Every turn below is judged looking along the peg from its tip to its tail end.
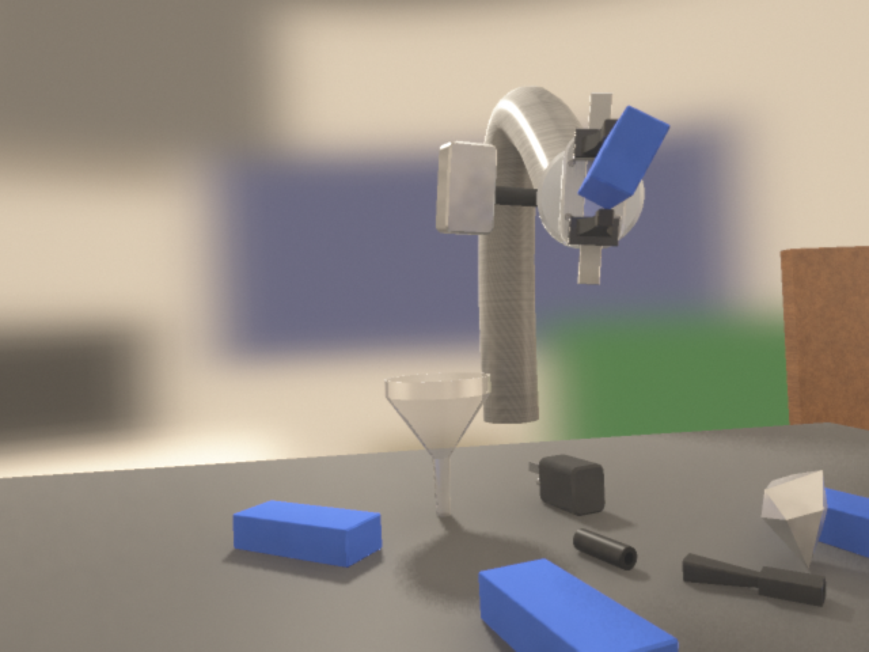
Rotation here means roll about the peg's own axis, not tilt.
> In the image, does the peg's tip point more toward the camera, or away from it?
Toward

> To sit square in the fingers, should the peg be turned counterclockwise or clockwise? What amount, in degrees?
25° counterclockwise
